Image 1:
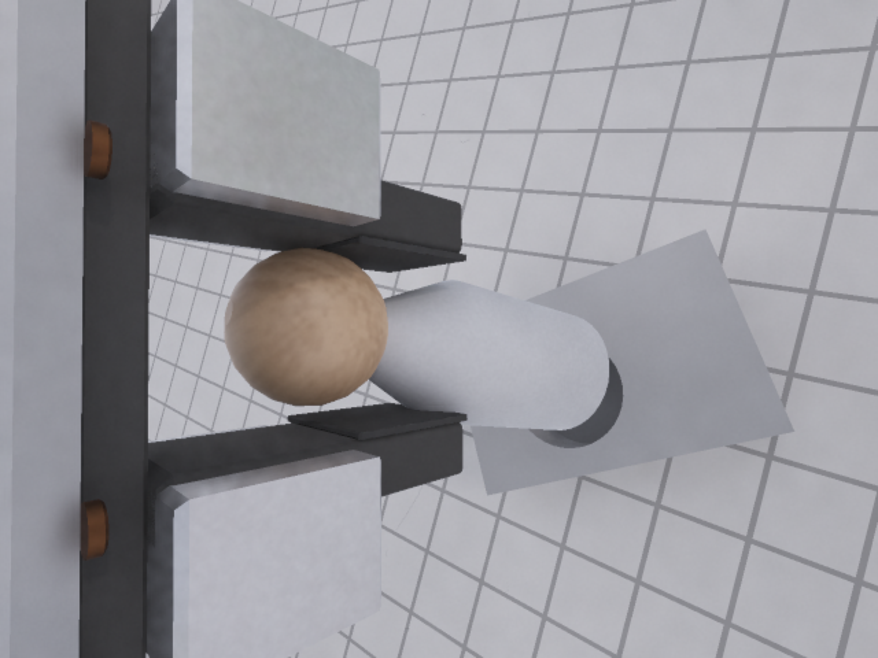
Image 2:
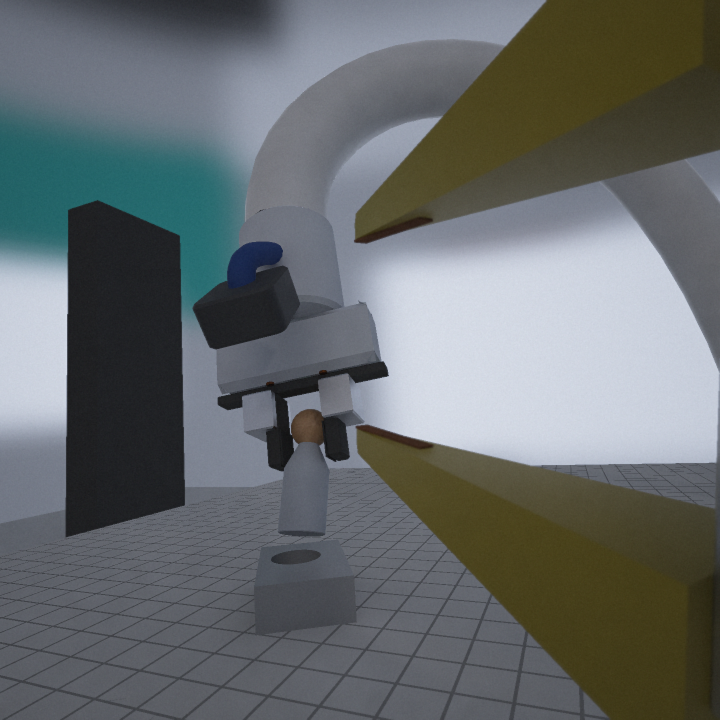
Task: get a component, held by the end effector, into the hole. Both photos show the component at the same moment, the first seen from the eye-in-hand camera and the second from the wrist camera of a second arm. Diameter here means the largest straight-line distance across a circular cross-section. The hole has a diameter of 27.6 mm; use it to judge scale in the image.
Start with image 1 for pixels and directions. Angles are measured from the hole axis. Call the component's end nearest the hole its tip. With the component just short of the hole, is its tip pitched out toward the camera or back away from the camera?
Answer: Out toward the camera

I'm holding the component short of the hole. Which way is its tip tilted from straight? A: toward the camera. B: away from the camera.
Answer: A

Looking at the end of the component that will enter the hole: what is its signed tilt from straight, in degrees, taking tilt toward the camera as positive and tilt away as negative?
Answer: 20°

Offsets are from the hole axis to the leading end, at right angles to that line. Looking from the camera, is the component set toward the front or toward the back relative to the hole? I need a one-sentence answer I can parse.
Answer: It is set toward the front.

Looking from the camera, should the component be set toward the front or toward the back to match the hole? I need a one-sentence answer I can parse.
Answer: It should be set toward the back.

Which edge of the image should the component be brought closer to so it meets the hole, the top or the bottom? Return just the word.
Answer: bottom

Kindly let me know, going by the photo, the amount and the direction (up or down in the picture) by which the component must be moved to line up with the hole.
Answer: Down, 4.6 mm

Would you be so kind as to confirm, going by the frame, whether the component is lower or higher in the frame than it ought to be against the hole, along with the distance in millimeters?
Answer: Higher, 4.6 mm
